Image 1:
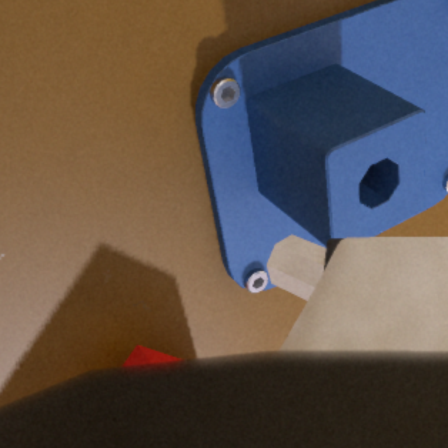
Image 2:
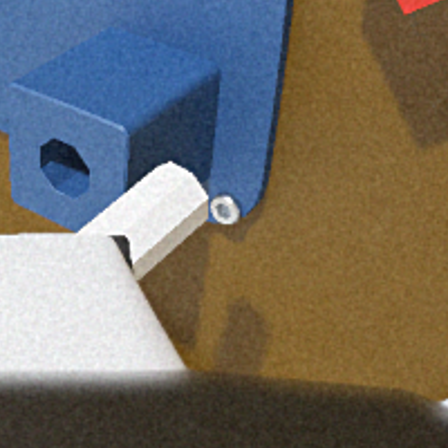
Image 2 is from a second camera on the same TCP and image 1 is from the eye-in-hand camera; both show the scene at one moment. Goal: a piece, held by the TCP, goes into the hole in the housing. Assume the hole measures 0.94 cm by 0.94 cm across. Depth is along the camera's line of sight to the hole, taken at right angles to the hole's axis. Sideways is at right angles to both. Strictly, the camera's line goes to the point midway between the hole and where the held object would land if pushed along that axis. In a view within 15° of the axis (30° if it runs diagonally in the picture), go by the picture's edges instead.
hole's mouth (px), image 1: (379,183)
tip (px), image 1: (289,261)
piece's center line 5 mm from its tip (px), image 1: (307,269)
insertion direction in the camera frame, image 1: [-0.59, -0.49, 0.65]
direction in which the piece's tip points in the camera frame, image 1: [-0.65, -0.28, 0.70]
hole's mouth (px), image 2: (63,169)
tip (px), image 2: (182,192)
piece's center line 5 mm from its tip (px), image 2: (158,213)
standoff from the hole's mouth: 1.3 mm
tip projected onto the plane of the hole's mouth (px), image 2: (187,188)
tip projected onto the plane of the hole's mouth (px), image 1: (285,258)
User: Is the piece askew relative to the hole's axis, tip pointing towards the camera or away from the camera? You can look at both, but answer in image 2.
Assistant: towards
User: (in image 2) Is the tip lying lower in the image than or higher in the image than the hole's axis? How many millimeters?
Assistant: lower, 12.8 mm
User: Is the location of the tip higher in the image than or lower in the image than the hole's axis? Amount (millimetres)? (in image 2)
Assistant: lower, 12.8 mm
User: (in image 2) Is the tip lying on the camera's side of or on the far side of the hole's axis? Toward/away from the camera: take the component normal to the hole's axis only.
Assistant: camera's side
